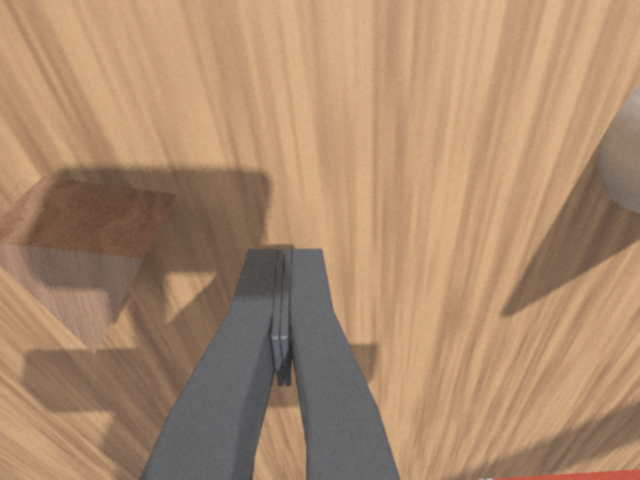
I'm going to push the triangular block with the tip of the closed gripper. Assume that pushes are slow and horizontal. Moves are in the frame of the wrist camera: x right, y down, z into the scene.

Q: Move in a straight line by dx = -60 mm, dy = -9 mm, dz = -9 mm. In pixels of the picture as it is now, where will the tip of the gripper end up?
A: [74, 247]

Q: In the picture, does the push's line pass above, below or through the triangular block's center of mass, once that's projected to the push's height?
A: Above it

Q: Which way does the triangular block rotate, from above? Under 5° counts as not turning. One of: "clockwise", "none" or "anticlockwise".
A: anticlockwise

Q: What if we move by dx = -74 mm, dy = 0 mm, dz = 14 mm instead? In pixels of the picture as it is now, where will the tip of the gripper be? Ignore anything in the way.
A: [78, 271]

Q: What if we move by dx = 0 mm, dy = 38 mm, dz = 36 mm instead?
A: [294, 360]

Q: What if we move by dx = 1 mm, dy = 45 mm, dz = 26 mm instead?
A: [295, 387]

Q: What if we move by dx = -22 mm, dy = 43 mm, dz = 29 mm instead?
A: [236, 378]
